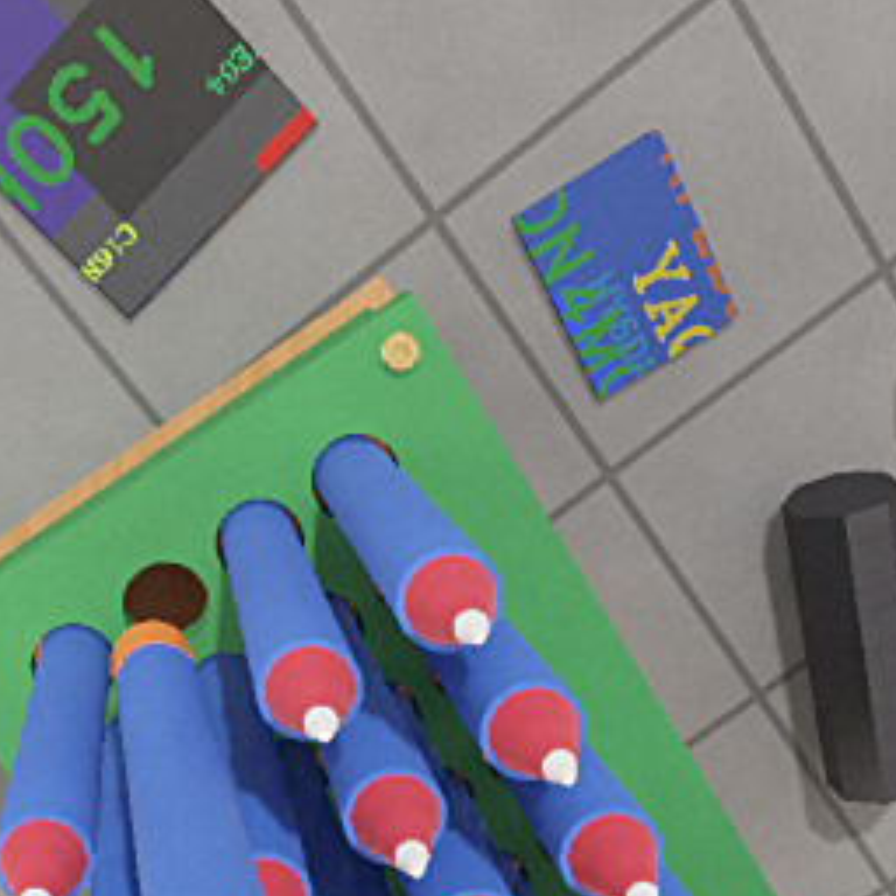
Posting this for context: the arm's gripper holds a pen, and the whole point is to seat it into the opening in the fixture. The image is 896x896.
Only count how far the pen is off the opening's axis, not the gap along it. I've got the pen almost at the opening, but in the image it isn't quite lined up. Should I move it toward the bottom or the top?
top
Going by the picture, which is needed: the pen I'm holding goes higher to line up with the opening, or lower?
higher
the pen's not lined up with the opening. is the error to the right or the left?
to the left
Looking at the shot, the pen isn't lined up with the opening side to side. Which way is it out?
Left
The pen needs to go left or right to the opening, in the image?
Right
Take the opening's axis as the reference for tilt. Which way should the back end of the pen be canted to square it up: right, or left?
It should be canted left.
